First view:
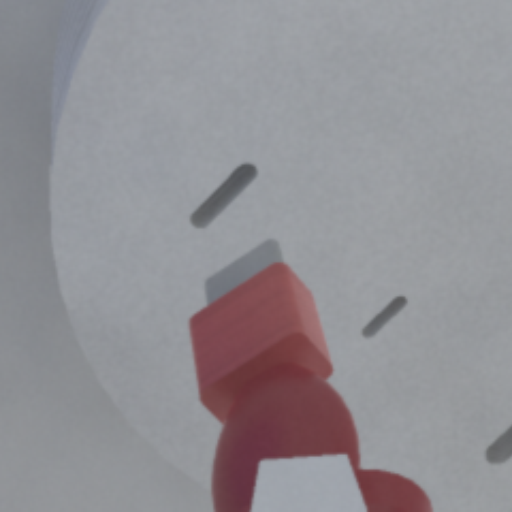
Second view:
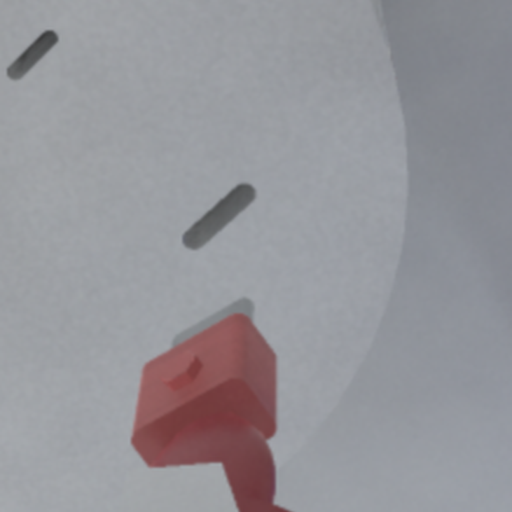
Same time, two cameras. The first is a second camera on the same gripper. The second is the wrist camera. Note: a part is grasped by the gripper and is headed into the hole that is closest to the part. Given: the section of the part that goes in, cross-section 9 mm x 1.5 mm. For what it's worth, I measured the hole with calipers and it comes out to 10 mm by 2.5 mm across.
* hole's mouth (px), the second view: [218, 216]
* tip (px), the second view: [212, 322]
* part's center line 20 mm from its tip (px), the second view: [202, 449]
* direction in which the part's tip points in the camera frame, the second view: [0.07, -0.28, 0.96]
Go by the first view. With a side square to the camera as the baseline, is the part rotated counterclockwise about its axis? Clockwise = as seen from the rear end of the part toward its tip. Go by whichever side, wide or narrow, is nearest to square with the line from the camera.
yes
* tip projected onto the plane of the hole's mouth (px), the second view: [217, 232]
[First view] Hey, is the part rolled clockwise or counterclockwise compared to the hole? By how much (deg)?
clockwise, 12 degrees
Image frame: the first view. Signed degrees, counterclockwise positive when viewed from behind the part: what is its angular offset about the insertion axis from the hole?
-12
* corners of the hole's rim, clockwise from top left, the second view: [177, 239], [243, 179], [261, 194], [194, 253]
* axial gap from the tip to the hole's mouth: 16 mm
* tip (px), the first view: [241, 263]
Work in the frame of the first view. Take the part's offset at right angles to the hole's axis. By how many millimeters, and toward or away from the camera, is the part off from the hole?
2 mm toward the camera.
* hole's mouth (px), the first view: [223, 196]
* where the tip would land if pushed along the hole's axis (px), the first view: [225, 181]
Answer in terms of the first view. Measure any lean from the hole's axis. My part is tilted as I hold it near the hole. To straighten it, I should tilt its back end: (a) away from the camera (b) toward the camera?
b
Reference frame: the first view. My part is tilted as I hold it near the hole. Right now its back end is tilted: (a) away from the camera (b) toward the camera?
a
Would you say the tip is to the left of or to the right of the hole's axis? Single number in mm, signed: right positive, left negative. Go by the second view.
0
